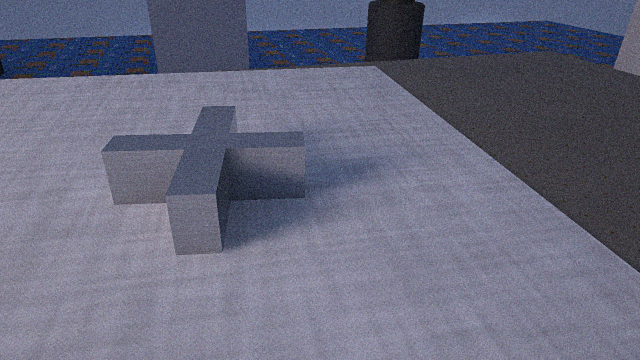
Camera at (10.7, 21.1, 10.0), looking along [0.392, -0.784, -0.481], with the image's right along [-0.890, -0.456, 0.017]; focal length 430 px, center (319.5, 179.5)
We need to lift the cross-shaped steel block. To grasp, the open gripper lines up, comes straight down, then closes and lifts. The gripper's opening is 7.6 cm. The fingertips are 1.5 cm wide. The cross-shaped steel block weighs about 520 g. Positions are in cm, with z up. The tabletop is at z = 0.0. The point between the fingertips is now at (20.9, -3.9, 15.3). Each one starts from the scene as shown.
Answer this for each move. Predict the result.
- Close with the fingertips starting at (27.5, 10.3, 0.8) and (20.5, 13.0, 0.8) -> It slips out as the fingers close.
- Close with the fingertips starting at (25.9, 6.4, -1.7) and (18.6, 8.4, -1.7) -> A finger hits the table on the way in.
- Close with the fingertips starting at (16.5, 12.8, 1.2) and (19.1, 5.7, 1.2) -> A finger hits the cross-shaped steel block on the way in.
